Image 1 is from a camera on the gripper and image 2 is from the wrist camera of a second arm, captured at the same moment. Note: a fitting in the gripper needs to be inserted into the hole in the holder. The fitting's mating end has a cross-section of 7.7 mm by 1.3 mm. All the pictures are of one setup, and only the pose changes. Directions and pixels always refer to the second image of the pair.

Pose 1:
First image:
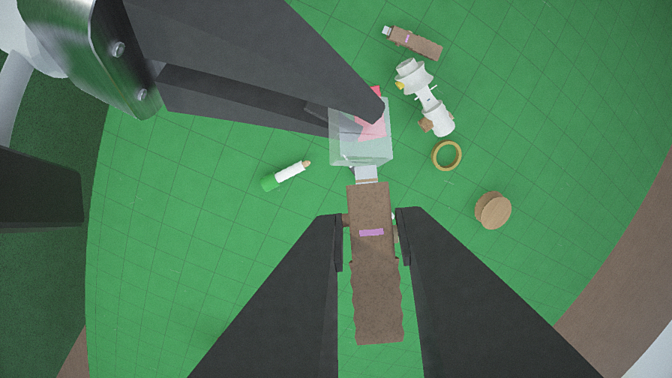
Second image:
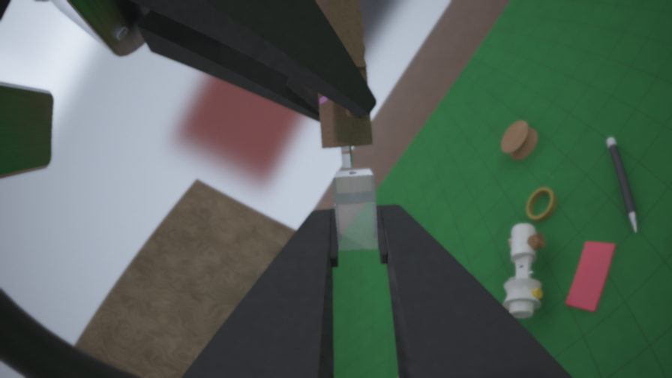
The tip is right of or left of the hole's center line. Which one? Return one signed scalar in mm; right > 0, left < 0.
-1.5
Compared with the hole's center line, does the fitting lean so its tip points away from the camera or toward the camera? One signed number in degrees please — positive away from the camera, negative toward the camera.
-3
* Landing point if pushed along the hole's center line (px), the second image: (348, 172)

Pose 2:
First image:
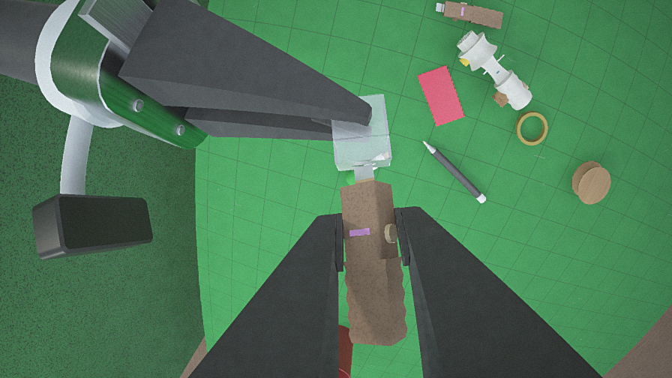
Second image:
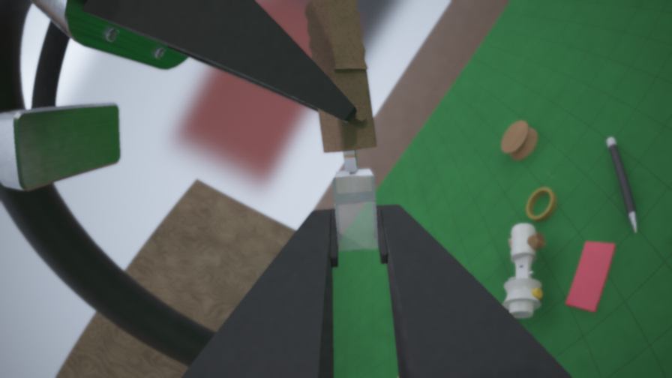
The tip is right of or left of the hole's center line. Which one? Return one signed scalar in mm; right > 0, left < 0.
-0.1
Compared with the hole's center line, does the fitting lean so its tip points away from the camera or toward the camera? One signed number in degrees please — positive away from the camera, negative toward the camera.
0
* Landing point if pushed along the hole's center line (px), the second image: (352, 172)
